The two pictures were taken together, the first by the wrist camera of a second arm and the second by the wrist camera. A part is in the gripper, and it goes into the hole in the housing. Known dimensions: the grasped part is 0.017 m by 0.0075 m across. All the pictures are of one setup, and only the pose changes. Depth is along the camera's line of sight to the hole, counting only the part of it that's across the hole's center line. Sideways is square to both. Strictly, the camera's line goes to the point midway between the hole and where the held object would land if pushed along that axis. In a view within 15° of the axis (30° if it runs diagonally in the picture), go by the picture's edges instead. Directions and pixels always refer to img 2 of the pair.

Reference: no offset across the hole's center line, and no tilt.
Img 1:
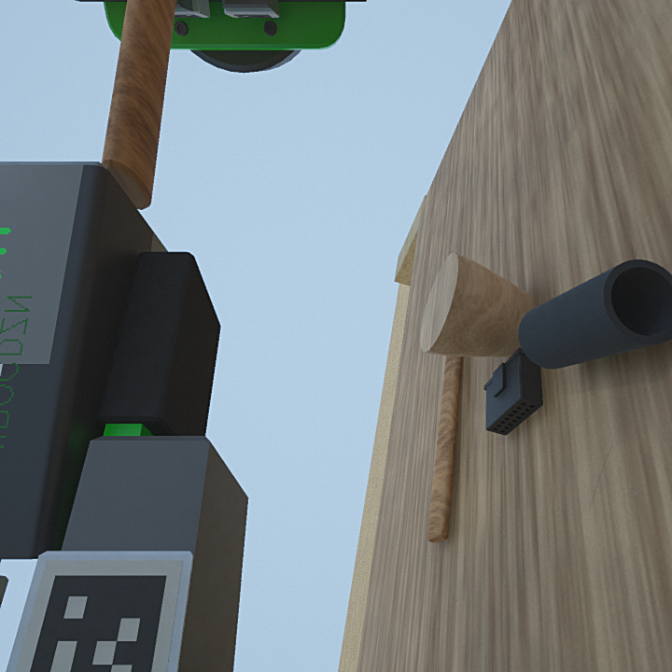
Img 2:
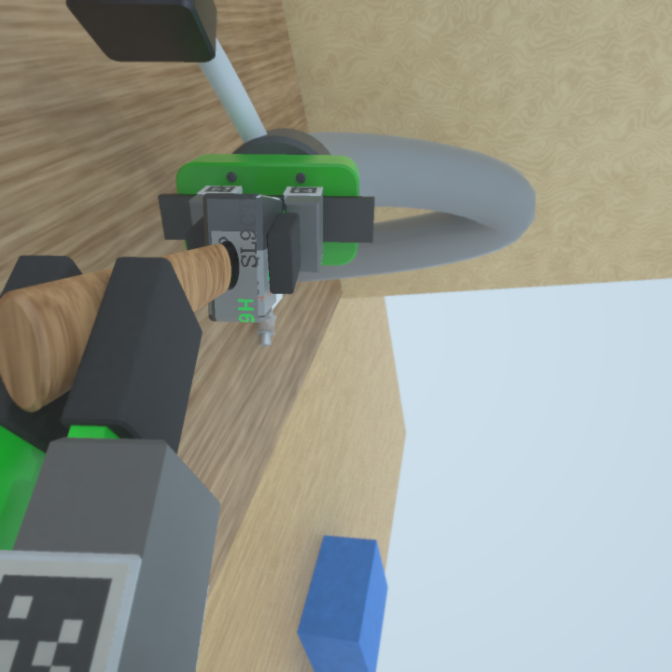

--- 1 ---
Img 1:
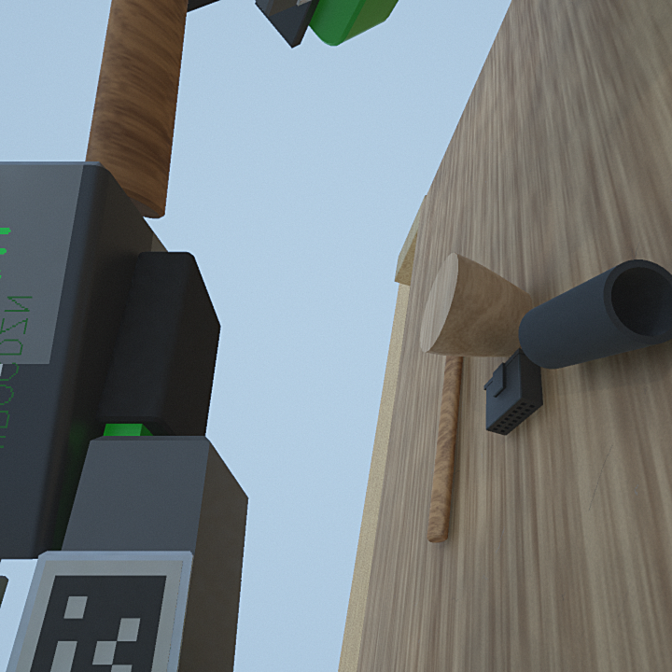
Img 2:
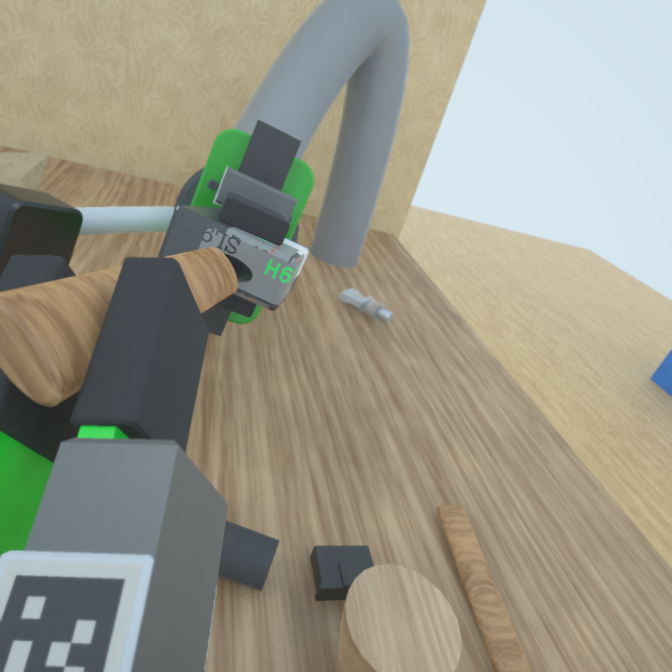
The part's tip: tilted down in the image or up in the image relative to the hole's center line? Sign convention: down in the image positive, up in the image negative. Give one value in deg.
0.5

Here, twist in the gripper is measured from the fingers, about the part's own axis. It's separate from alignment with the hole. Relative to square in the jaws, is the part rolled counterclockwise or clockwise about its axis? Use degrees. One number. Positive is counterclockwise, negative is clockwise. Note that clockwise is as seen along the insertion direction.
27.8
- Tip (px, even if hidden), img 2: (222, 269)
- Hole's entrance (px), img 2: (228, 267)
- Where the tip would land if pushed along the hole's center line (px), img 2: (227, 267)
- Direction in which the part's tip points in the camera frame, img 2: [0.04, -0.23, 0.97]

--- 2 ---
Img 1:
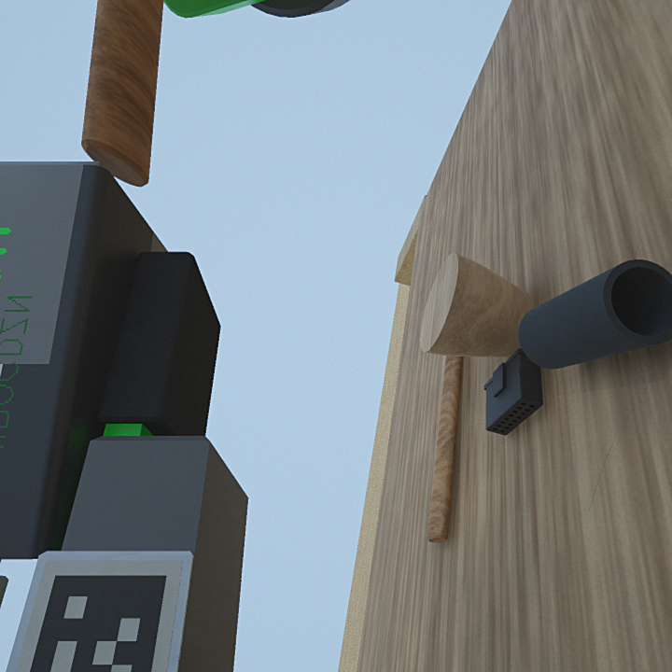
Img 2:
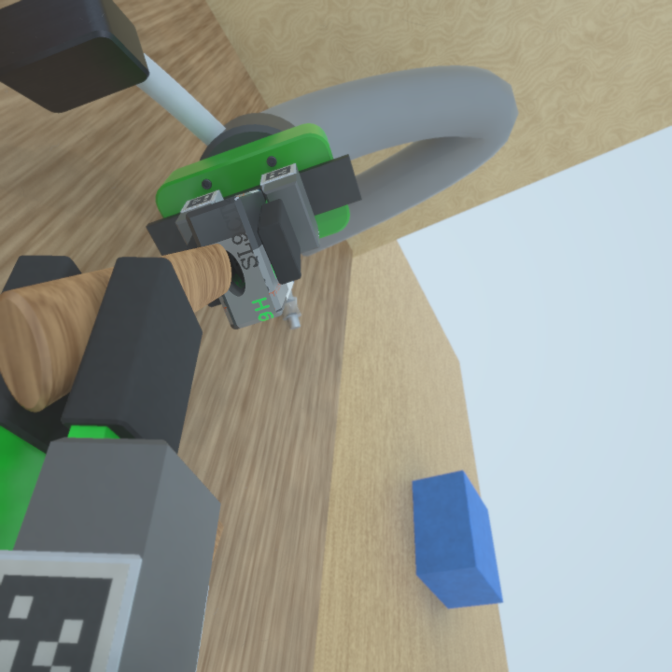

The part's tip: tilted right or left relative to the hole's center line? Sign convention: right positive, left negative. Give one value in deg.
1.6

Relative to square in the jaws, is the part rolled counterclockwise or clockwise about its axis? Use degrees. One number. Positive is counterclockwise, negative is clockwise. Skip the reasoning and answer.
4.5
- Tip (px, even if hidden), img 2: (220, 268)
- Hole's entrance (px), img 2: (231, 273)
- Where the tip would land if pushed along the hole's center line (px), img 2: (228, 262)
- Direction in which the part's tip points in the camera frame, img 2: [0.03, -0.24, 0.97]

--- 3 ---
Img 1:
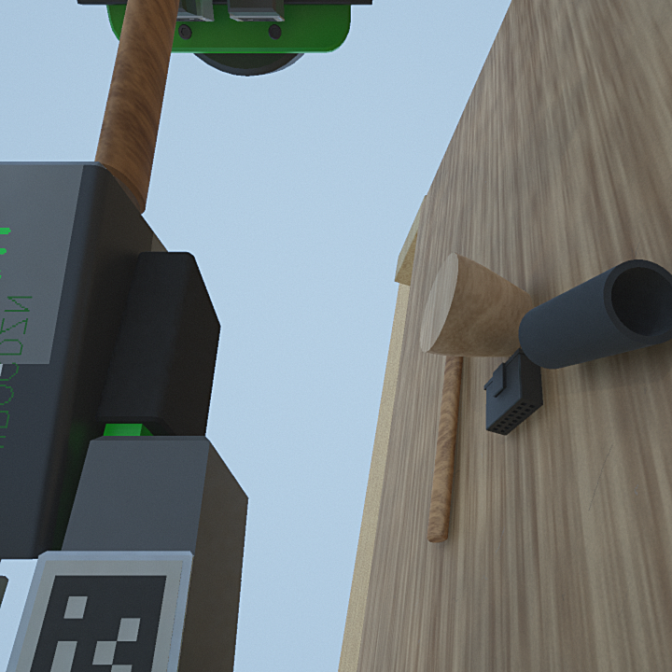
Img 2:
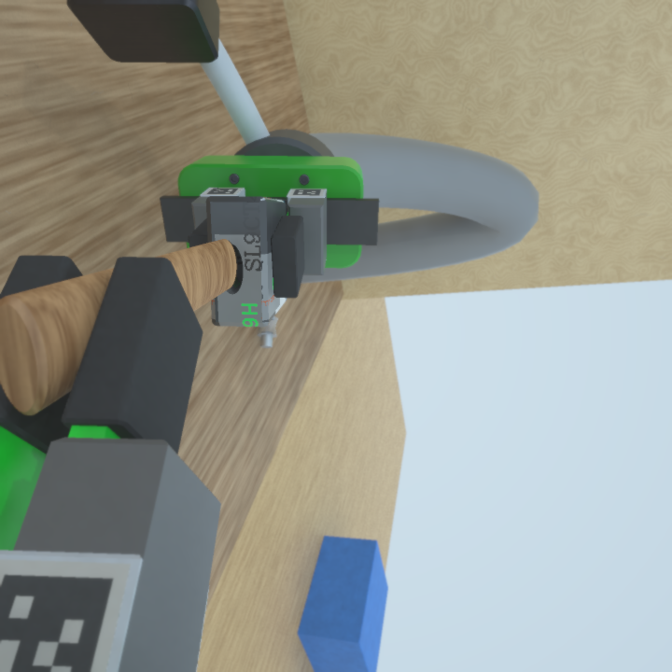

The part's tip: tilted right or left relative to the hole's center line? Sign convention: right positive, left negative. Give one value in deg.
1.4

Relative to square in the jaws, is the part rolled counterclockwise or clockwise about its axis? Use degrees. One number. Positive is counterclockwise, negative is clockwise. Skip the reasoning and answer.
0.0
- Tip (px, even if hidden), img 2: (226, 264)
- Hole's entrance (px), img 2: (231, 269)
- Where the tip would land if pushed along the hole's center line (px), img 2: (231, 262)
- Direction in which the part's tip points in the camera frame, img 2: [0.05, -0.26, 0.96]

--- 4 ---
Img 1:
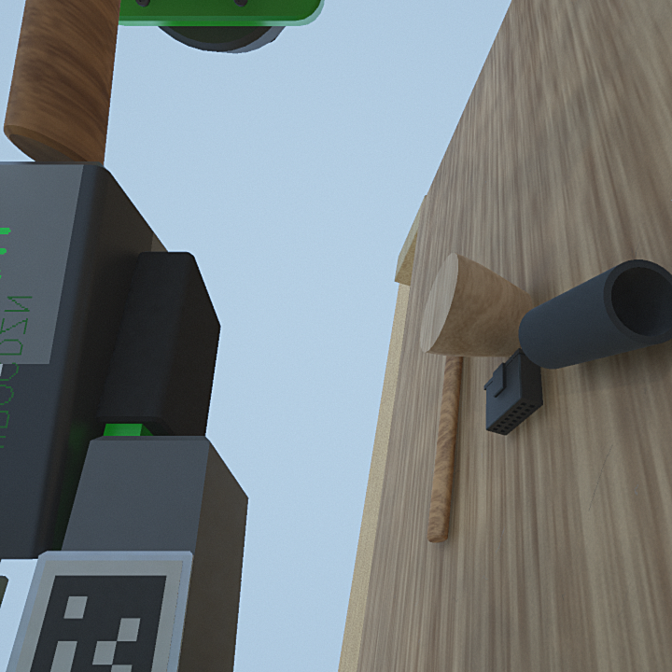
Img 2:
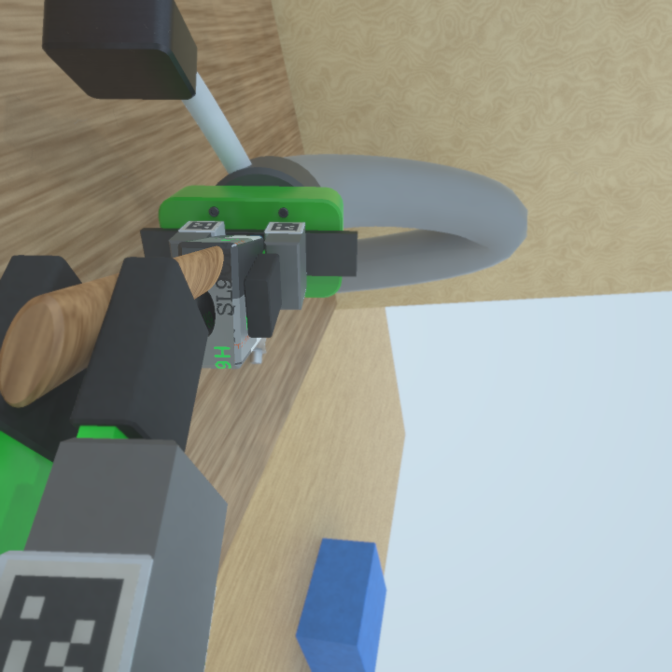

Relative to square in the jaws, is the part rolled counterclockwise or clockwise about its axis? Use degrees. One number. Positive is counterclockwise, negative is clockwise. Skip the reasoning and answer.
-24.5
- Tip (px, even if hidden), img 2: (210, 269)
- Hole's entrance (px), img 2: (203, 313)
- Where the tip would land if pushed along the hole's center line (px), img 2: (213, 267)
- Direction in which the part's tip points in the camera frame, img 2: [-0.02, -0.24, 0.97]
